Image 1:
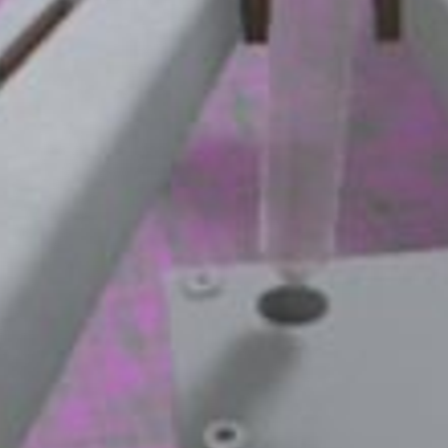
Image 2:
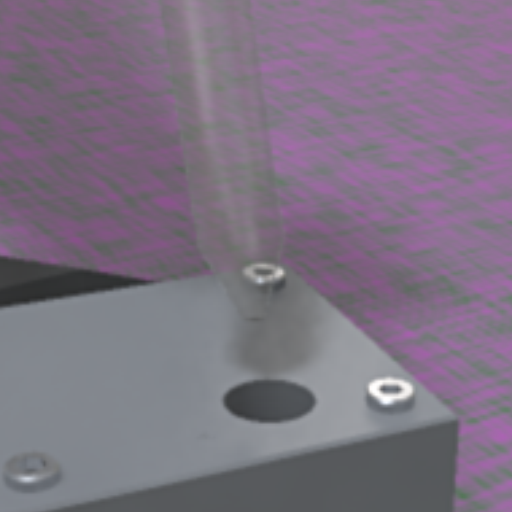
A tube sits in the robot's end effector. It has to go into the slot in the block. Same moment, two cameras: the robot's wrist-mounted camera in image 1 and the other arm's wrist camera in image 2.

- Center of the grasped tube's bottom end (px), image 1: (294, 281)
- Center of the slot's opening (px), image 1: (292, 305)
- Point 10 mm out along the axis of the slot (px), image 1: (292, 243)
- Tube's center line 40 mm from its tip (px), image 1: (308, 67)
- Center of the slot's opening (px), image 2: (269, 400)
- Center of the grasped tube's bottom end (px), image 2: (253, 319)
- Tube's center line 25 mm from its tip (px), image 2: (216, 76)
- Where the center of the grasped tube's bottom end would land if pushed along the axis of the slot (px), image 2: (254, 380)
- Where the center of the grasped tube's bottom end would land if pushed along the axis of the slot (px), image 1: (294, 326)
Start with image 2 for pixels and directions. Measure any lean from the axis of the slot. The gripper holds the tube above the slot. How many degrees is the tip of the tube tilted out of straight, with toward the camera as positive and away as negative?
+19°
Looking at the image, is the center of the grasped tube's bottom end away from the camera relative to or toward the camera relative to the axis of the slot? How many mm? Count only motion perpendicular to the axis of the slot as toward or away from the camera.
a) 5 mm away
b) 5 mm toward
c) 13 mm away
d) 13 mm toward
a
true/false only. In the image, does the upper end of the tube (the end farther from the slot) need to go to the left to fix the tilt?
false
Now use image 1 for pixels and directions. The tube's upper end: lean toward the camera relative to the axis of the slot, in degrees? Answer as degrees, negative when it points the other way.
21
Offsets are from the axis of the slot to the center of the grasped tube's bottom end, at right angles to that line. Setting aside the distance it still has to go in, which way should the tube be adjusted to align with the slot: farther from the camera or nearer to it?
Farther
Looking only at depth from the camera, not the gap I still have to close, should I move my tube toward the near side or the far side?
Toward the far side.
